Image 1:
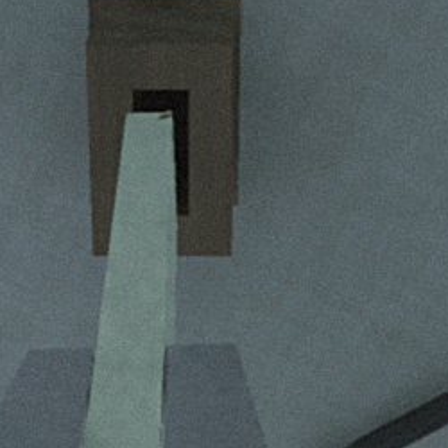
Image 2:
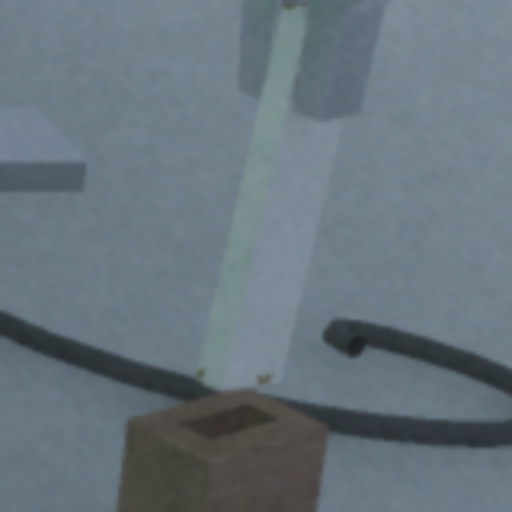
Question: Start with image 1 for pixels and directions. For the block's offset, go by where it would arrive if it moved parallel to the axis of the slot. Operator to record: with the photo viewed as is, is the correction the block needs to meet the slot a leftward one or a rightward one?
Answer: Rightward

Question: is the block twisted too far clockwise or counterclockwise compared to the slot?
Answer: counterclockwise

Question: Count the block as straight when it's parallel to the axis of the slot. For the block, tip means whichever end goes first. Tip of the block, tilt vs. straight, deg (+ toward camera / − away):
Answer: 8°
